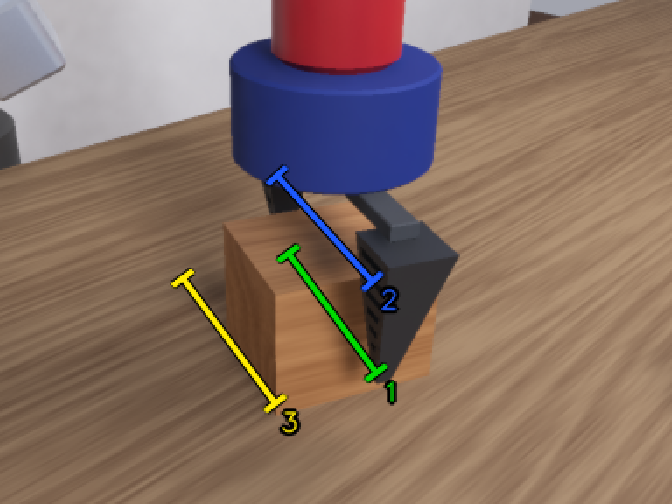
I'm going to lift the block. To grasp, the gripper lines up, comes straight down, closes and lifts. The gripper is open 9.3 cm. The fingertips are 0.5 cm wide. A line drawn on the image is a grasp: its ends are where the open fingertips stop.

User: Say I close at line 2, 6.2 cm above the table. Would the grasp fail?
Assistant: Yes
